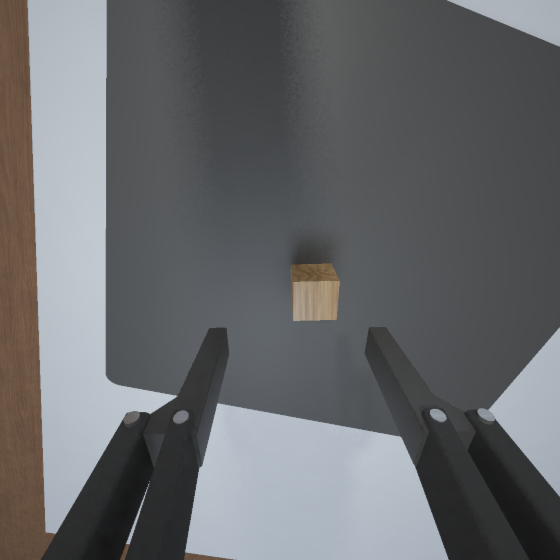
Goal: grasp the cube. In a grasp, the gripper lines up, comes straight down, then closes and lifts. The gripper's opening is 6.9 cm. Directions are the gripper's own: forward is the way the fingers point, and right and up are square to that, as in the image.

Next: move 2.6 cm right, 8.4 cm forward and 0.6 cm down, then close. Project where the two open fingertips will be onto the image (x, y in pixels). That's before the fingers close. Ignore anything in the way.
(279, 279) and (366, 279)

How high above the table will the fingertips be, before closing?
1.8 cm

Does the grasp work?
Yes

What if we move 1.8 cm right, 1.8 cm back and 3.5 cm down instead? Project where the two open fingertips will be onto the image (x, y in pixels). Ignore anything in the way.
(263, 421) and (403, 420)
